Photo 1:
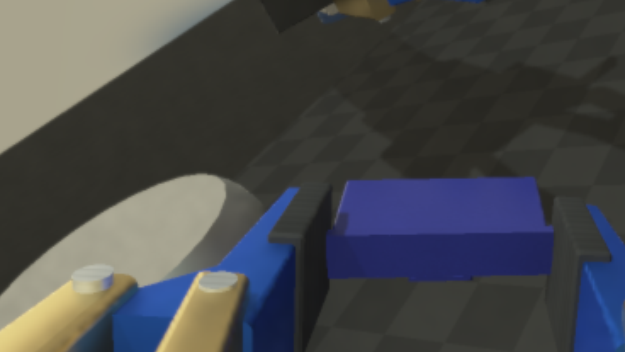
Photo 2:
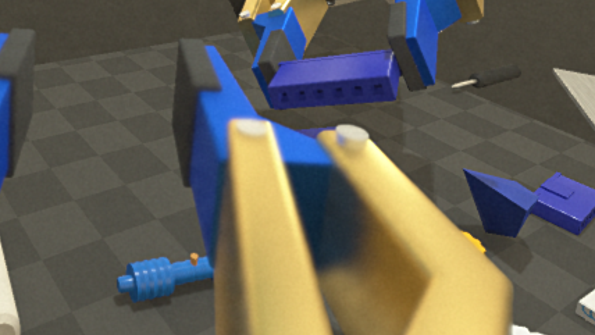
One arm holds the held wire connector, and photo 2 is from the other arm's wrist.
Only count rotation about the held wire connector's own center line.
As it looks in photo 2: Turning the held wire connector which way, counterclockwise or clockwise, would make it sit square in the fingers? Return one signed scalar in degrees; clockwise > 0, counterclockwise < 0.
-4

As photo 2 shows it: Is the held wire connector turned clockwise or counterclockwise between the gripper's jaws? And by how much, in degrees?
Clockwise, 4 degrees

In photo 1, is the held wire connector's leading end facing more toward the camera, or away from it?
Away
